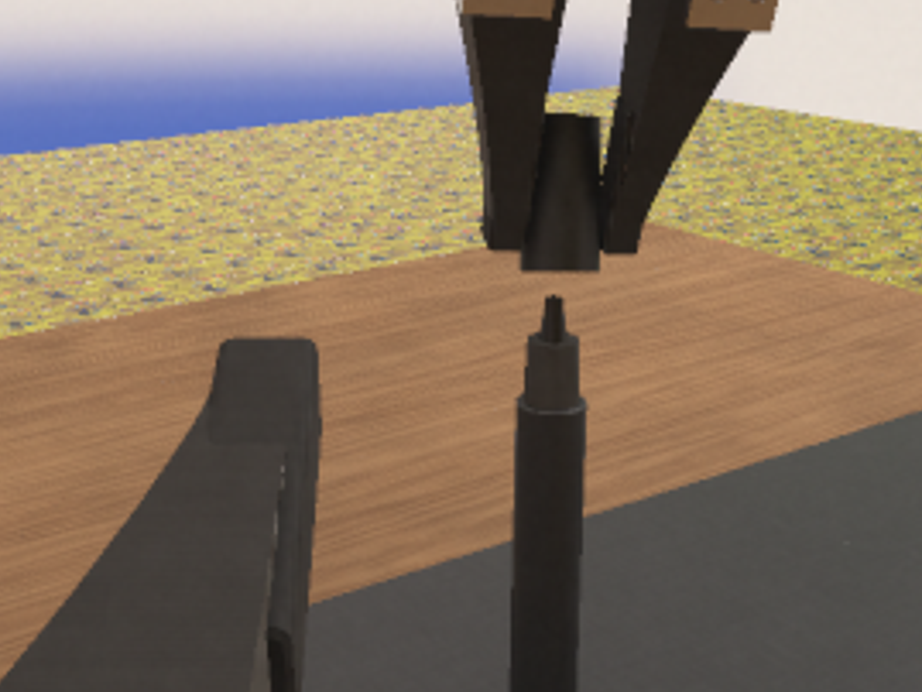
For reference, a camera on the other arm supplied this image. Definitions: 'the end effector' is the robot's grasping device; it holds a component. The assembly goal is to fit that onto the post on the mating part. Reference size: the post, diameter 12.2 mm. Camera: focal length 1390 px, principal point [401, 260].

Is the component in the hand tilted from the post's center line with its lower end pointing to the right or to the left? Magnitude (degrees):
Right, 1 degree
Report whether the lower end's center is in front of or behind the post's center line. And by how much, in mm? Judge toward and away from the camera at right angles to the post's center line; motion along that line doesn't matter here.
Unclear from this view: probably between 3.0 mm behind and 14.0 mm behind. A closer look or another angle would help.
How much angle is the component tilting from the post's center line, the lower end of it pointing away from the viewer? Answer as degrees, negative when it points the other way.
-16
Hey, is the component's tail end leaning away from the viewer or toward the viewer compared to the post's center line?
Away
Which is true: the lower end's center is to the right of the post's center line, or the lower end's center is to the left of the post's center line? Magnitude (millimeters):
Right, 0.9 mm
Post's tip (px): [554, 297]
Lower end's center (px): [559, 272]
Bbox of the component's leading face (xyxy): [519, 271, 599, 273]
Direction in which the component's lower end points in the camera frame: [-0.02, 1.00, -0.01]
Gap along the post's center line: 4.0 mm
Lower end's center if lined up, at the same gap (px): [554, 279]
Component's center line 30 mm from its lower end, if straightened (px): [563, 133]
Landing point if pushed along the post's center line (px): [558, 290]
